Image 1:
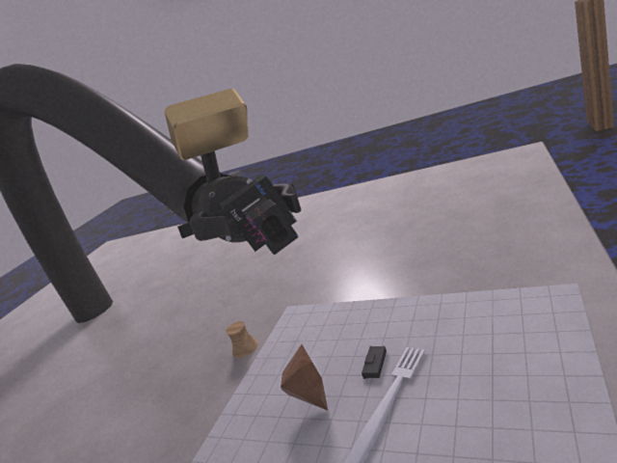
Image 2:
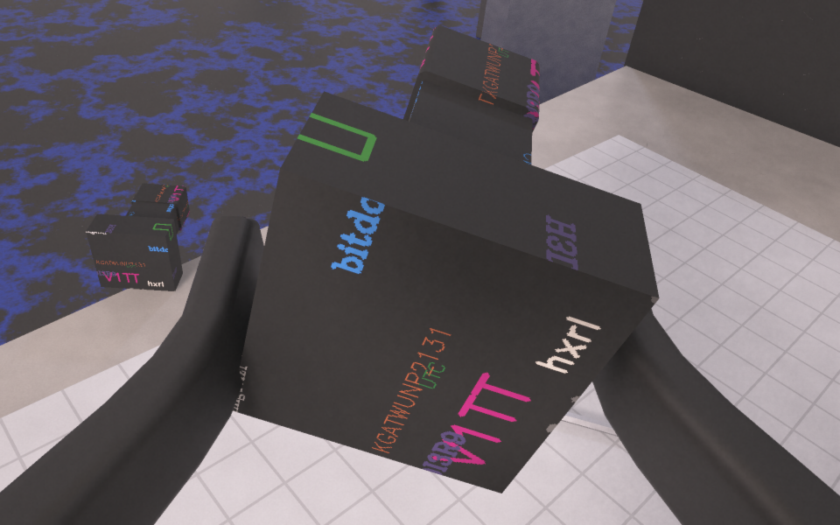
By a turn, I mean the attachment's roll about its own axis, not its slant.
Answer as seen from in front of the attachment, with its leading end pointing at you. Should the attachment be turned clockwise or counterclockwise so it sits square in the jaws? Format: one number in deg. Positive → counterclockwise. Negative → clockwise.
-17
